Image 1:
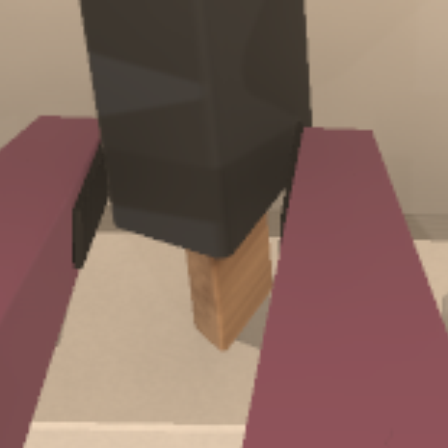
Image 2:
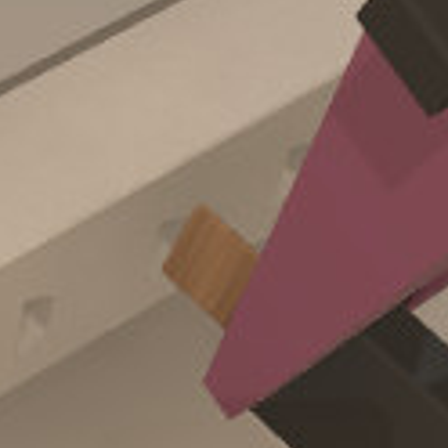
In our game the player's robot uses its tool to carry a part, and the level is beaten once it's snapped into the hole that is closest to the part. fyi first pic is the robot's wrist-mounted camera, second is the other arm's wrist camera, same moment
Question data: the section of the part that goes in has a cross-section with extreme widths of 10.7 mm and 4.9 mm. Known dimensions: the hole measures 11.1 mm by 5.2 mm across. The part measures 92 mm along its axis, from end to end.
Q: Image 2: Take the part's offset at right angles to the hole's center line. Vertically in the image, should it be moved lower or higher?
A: Lower

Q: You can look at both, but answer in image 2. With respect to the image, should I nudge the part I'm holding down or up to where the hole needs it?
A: down

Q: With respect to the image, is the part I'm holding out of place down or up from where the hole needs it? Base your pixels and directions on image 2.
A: up

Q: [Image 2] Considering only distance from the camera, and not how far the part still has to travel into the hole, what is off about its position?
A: It is too far from the camera

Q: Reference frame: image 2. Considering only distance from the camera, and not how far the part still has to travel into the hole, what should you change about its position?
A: Move it closer to the camera

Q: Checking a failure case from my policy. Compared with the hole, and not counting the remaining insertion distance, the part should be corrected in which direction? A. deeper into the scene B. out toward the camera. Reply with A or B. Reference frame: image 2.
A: B

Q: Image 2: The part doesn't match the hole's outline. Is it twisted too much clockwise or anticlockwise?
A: clockwise

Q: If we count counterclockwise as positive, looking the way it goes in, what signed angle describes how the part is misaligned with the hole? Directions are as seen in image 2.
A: -24°

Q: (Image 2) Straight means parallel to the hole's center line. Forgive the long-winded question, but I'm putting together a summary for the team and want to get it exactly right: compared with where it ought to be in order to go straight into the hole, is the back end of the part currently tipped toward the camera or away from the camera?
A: Away

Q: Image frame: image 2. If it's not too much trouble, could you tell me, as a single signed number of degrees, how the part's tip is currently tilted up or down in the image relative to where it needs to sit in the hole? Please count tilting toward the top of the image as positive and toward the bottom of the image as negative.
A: -2°
